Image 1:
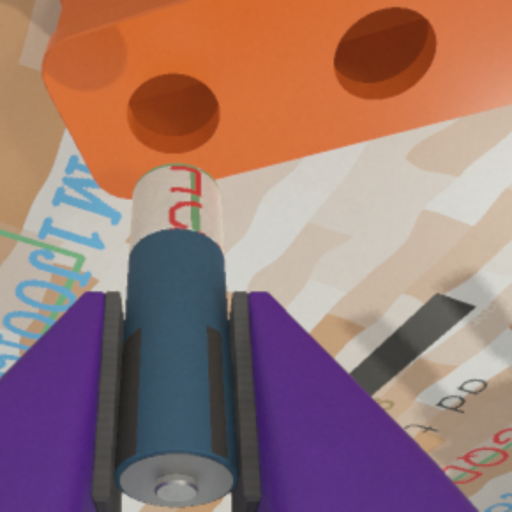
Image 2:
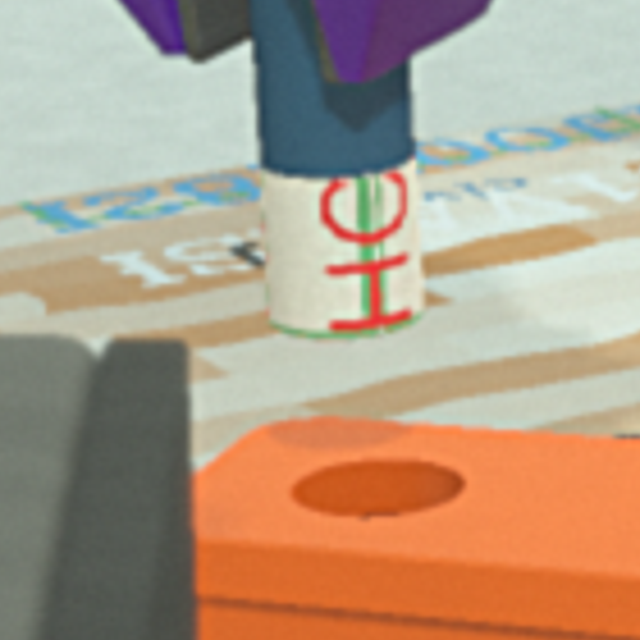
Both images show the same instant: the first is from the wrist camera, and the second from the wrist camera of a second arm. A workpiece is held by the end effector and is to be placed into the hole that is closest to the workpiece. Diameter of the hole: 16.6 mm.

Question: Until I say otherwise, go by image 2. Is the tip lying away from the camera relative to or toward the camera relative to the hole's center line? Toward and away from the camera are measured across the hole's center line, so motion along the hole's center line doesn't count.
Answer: Toward
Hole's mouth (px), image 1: (173, 115)
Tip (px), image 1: (176, 196)
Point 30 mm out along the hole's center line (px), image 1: (172, 231)
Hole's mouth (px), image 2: (377, 487)
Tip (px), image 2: (346, 319)
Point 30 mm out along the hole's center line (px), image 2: (361, 177)
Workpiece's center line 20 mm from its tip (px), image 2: (334, 107)
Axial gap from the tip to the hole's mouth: 17.5 mm
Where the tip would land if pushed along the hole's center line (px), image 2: (355, 500)
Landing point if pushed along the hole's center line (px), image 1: (176, 134)
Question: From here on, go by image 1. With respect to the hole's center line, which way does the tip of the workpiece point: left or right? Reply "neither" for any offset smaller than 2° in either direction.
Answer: neither
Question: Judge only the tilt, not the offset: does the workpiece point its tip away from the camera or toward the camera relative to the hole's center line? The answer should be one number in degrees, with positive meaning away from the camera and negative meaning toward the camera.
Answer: -0.2
